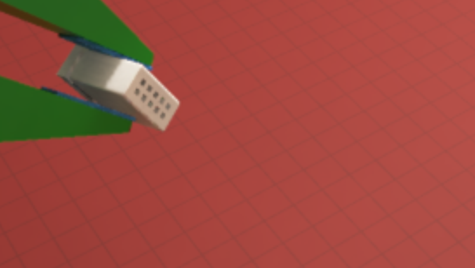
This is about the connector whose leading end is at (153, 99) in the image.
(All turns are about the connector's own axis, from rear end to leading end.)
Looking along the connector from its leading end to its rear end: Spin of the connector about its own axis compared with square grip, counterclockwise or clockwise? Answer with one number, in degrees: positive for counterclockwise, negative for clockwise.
-16.9

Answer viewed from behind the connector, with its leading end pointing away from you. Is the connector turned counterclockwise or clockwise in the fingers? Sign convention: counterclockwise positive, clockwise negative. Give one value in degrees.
16.9

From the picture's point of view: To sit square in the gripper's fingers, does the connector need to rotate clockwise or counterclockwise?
Counterclockwise
